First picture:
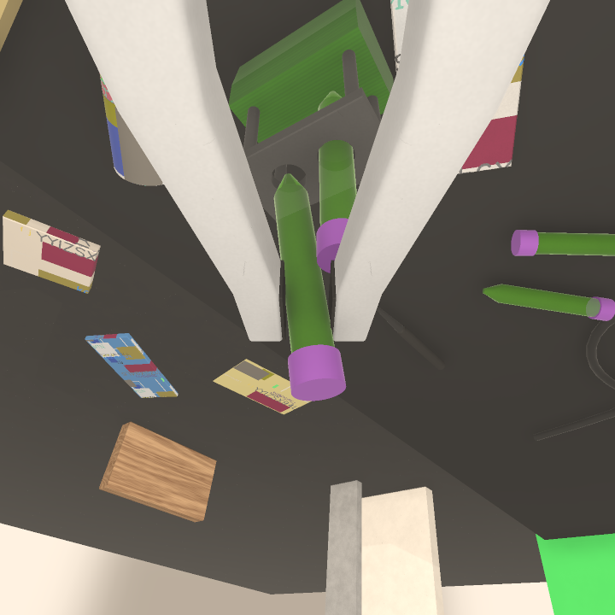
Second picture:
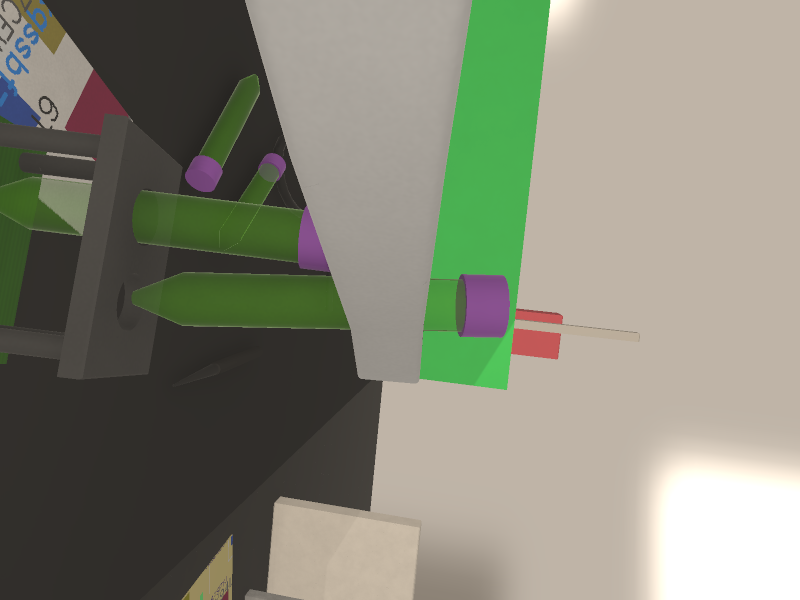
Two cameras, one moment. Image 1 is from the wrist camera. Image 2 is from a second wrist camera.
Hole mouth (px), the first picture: (288, 178)
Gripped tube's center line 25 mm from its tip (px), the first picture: (295, 226)
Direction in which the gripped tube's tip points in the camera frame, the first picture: [-0.12, -0.83, 0.54]

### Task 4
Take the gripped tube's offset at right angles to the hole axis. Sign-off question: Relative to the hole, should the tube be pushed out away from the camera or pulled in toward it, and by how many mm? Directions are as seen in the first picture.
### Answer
Out away from the camera, 2.1 mm
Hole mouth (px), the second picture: (131, 302)
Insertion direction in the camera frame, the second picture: [-0.99, -0.12, 0.00]
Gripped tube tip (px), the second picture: (134, 297)

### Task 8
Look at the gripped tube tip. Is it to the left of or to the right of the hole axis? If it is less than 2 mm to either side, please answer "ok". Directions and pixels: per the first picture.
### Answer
ok
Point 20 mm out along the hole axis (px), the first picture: (287, 218)

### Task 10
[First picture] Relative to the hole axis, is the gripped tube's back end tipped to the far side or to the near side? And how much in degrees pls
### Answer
Near side, 1°

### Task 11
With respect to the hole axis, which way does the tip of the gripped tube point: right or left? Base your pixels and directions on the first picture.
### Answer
Left
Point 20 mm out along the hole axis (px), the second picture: (218, 312)
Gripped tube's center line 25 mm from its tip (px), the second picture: (246, 300)
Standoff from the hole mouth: 1.3 mm
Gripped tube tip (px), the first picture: (288, 176)
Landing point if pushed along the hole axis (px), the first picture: (288, 174)
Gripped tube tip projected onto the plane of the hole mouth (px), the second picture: (128, 297)

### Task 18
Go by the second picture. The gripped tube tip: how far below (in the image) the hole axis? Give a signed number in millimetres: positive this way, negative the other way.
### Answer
-1.1

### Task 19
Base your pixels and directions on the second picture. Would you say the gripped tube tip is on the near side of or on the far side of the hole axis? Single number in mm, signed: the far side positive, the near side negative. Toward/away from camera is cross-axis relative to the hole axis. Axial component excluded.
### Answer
-1.8
